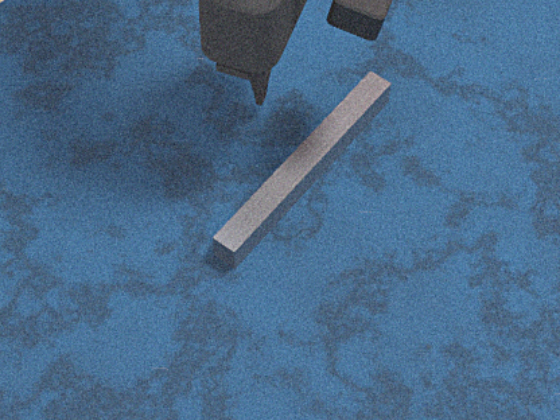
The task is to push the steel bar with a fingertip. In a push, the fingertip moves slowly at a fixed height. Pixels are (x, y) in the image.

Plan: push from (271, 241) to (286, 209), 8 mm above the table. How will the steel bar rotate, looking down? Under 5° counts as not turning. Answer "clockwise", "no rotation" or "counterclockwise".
no rotation
